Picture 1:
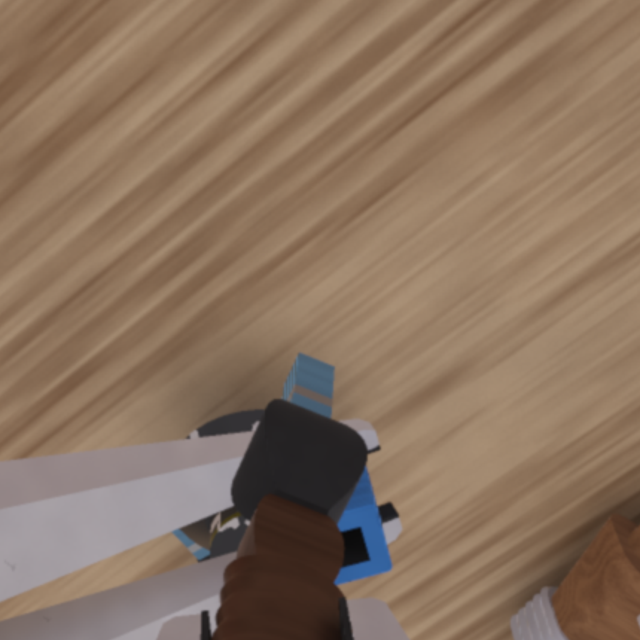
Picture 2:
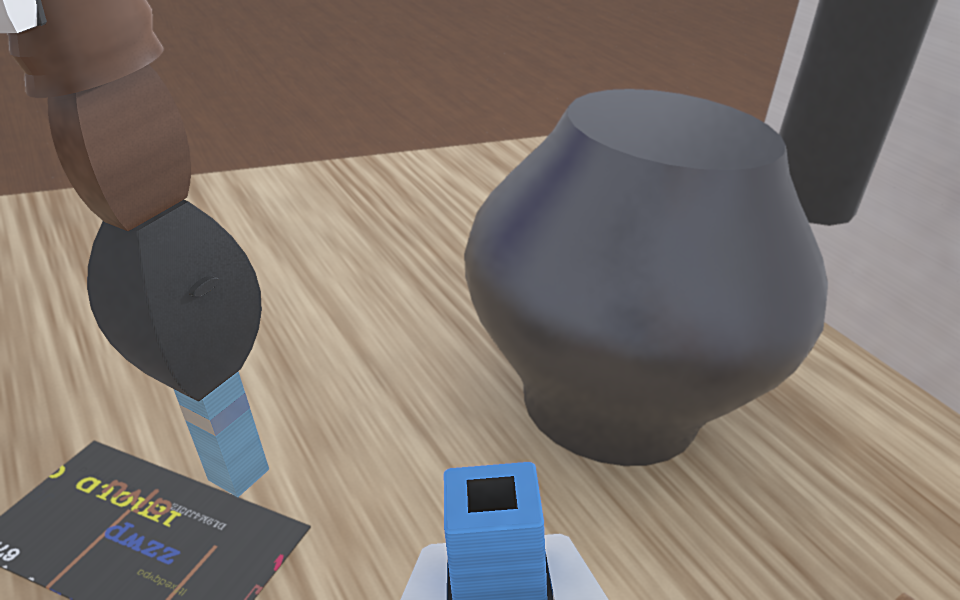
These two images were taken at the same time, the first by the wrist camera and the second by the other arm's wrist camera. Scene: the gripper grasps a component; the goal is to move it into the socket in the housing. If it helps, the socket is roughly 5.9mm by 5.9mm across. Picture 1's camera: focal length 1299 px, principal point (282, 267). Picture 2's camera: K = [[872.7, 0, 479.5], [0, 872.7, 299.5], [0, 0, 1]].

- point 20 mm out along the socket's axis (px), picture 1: (362, 629)
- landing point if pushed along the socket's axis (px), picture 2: (246, 502)
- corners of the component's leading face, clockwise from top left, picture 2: (208, 481), (240, 454), (269, 470), (238, 498)
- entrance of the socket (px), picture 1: (346, 548)
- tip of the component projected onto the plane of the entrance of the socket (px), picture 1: (307, 362)
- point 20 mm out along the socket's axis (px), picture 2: (480, 355)

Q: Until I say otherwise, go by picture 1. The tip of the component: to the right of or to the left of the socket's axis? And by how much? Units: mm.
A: left, 0.4 mm

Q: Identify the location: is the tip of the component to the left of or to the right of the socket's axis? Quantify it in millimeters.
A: left, 0.4 mm
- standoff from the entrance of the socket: 4.3 mm

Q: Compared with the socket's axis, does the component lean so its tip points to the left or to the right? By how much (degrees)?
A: right, 7°
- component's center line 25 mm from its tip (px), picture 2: (181, 310)
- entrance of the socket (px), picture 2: (491, 494)

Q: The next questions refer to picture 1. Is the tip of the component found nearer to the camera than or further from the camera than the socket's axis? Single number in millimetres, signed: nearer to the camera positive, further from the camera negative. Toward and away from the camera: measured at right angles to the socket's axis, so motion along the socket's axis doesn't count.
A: 30.3

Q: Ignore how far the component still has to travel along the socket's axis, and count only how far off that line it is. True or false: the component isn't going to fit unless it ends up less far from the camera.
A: False
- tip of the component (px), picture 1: (309, 374)
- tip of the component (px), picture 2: (239, 476)
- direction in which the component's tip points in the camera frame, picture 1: [0.06, -0.34, 0.94]
